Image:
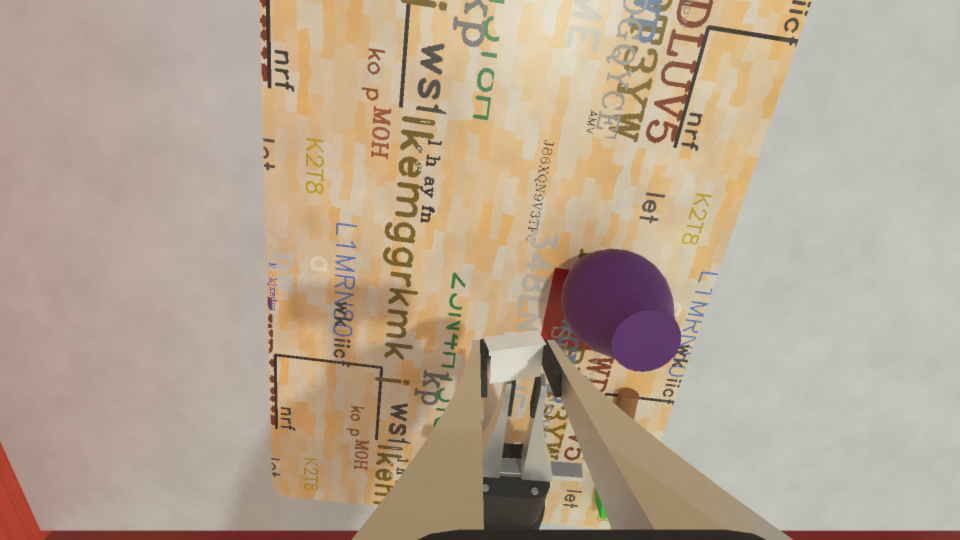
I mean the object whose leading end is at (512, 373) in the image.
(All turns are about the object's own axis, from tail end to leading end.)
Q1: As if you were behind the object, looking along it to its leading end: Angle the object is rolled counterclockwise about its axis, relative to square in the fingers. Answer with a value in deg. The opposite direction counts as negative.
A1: 12

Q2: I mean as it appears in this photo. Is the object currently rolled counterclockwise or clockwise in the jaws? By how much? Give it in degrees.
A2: 12° counterclockwise

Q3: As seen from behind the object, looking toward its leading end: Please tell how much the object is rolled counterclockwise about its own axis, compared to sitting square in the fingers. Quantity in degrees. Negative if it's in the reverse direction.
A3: 12

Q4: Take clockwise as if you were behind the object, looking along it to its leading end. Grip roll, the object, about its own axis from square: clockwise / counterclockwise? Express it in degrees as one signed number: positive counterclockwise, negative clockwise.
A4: 12
